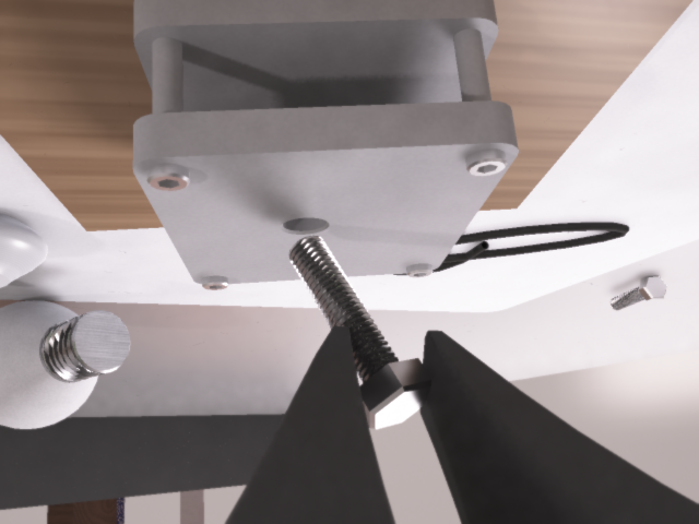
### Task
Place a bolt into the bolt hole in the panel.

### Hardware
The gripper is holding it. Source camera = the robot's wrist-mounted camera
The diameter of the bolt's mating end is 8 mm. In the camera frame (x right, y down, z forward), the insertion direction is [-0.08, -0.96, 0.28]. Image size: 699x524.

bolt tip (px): [305, 248]
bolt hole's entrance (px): [304, 226]
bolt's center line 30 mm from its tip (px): [376, 364]
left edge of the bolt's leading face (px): [288, 255]
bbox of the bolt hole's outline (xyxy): [283, 218, 326, 233]
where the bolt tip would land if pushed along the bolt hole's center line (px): [303, 225]
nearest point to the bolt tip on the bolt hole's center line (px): [306, 249]

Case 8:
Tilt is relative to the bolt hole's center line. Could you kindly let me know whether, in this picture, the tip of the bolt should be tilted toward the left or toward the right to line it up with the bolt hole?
The tip should be tilted toward the right.

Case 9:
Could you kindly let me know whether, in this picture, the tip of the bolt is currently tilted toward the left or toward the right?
The tip is tilted toward the left.

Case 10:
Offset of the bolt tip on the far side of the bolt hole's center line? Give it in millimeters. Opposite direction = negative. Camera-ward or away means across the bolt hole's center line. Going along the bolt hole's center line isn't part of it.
-1

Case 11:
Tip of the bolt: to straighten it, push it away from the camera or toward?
Toward

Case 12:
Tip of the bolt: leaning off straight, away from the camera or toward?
Away
